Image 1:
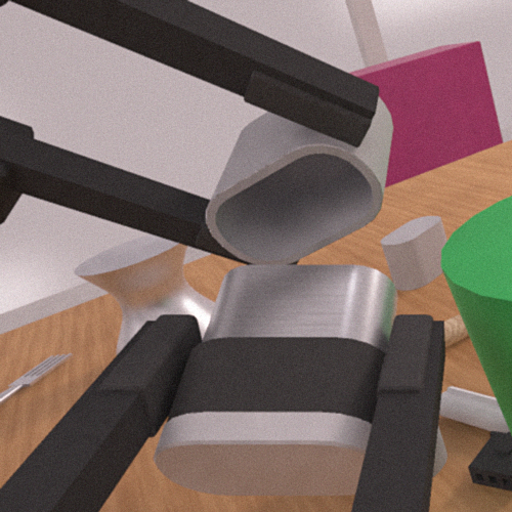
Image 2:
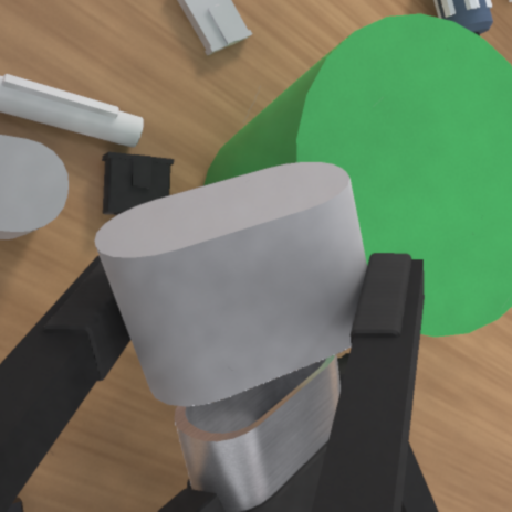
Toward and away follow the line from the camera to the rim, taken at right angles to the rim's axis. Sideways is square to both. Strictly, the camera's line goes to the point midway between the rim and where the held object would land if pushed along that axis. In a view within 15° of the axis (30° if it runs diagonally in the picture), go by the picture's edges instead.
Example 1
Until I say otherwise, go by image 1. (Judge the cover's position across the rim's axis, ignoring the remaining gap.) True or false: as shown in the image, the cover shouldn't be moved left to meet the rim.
True

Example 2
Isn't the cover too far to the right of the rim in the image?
No

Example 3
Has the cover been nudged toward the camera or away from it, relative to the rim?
Toward it

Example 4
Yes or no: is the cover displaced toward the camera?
Yes

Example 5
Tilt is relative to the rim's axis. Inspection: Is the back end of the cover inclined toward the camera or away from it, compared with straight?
The back end is inclined 5.7° away from the camera.

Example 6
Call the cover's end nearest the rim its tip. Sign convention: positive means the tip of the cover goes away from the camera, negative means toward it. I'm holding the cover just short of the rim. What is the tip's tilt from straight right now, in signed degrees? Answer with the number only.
-5.7

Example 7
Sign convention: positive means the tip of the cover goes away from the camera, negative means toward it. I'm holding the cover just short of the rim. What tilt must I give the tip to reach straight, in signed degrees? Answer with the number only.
5.7
